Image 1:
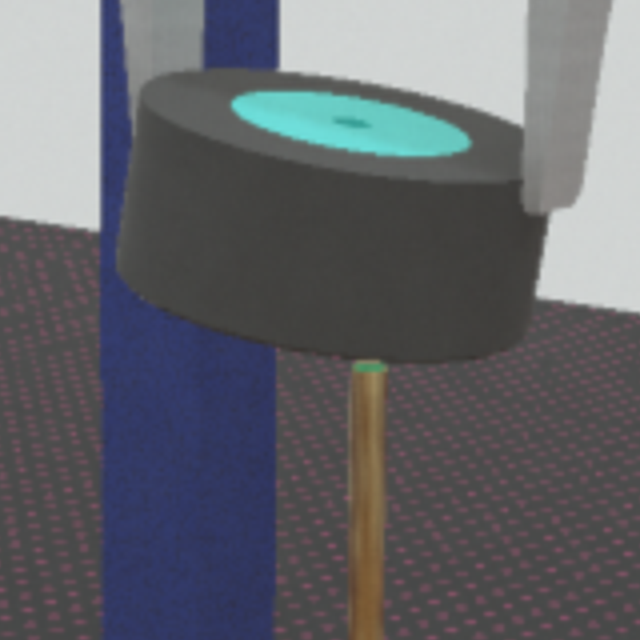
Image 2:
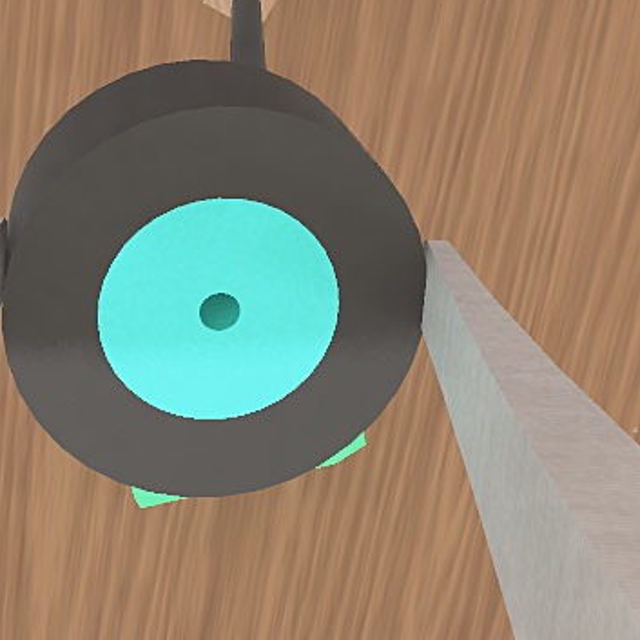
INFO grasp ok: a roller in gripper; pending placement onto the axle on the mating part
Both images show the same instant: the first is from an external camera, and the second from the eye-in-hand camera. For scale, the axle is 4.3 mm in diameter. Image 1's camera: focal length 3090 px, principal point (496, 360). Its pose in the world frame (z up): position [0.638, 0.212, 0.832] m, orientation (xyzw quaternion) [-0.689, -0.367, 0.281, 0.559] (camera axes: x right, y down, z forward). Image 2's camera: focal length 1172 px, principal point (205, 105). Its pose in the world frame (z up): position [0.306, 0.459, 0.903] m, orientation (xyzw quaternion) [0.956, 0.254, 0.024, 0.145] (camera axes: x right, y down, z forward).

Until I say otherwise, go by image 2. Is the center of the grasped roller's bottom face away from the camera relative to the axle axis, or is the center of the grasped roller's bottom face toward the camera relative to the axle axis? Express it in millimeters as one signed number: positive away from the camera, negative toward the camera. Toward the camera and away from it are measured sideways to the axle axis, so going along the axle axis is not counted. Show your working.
Image 2: leading end at (196, 238), axle at (253, 238)
Image 1: leading end at (323, 297), axle at (369, 362)
Let g be the gap along the axis, d the offset away from image 2's camera, and s the offset to the right in image 2
s ≈ -7.7 mm
In image 2 it looks -0.2 mm out along the axis: 0.4 g + 0.92 d + 0.05 s = -0.2
In image 1 it looks 7.5 mm out along the axis: 0.98 g - 0.19 d - 0.11 s = 7.5
Solving: g = 6.3 mm, d = -2.5 mm
Final answer: -2.5
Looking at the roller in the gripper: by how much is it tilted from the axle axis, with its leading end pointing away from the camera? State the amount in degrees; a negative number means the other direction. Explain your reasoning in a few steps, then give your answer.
Leading end at (196, 238)
20 mm back along its center line: (217, 306)
If it were straight, that would be at (190, 307)
The difference has a component of 1.1 px toward the camera
At about 7.78 px/mm, that's 1.1 / 7.78 = 0.1 mm
Its back end leans asin(0.1 / 20) = 0° that way
Final answer: 0
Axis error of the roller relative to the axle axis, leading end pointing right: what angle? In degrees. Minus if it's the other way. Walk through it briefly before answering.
Leading end at (196, 238)
20 mm back along its center line: (217, 306)
If it were straight, that would be at (190, 307)
The difference has a component of 27.7 px right
At about 8.59 px/mm, that's 27.7 / 8.59 = 3.2 mm
Its back end leans asin(3.2 / 20) = 9° that way, so its leading end points left
Final answer: -9
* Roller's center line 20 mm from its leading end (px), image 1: (349, 135)
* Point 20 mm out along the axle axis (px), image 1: (371, 193)
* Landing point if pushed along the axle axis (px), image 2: (197, 220)
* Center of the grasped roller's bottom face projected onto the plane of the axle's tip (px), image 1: (322, 350)
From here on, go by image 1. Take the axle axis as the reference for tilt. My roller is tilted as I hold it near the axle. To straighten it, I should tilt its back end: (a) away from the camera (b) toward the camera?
a
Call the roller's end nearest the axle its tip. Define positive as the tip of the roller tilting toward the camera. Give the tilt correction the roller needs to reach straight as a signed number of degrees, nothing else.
4
